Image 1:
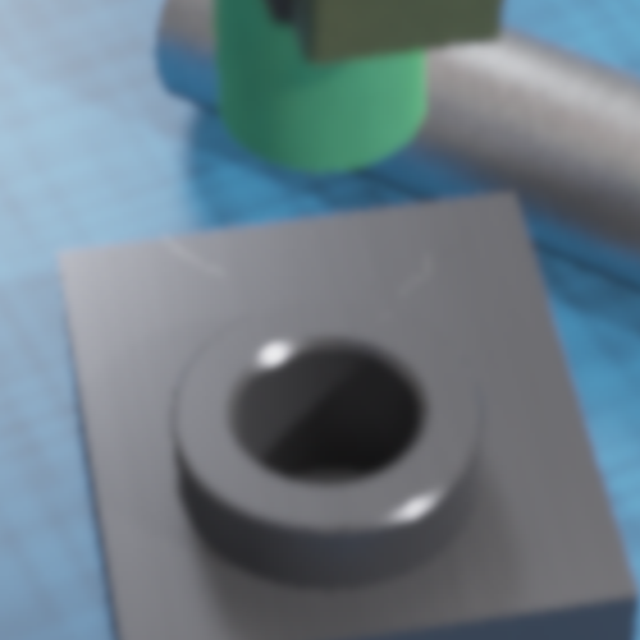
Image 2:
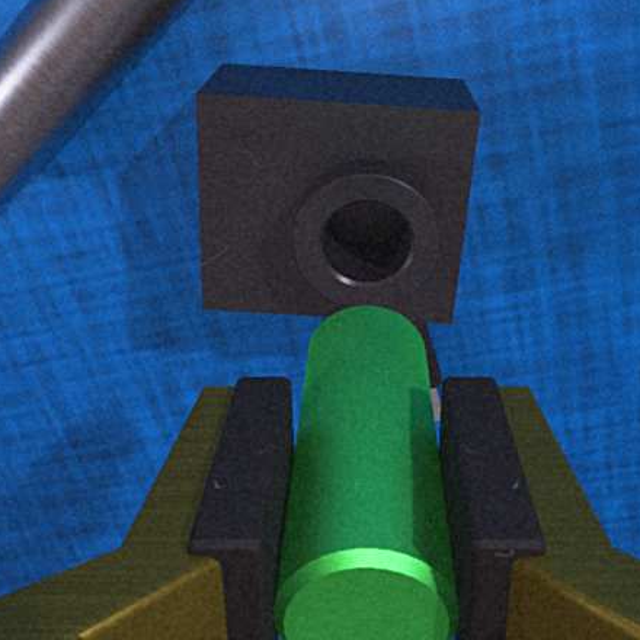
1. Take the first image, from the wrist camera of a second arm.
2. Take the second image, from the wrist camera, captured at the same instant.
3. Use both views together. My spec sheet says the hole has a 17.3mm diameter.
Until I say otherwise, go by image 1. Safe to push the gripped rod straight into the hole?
Yes. It's lined up and straight, so slide it straight in.

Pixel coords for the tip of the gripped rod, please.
[321, 109]

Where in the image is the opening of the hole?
[327, 409]

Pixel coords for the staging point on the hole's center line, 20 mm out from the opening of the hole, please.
[324, 252]

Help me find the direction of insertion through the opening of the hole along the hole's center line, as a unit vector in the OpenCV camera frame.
[-0.01, 0.65, 0.76]

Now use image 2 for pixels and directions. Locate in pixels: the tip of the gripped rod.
[366, 352]

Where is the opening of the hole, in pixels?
[366, 244]

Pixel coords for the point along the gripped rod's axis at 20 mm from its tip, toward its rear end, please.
[366, 447]

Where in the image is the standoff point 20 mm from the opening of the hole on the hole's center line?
[366, 297]

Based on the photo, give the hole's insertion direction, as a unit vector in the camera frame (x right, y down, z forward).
[0.00, -0.40, 0.91]

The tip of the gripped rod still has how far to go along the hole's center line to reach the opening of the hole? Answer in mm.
36.3 mm

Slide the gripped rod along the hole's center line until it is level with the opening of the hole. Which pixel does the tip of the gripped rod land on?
[366, 244]

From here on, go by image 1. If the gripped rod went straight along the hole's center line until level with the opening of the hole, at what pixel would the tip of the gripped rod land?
[328, 409]

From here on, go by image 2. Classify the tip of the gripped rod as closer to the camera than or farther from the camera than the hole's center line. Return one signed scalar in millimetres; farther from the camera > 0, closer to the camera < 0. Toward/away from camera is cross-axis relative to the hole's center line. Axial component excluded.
-0.1
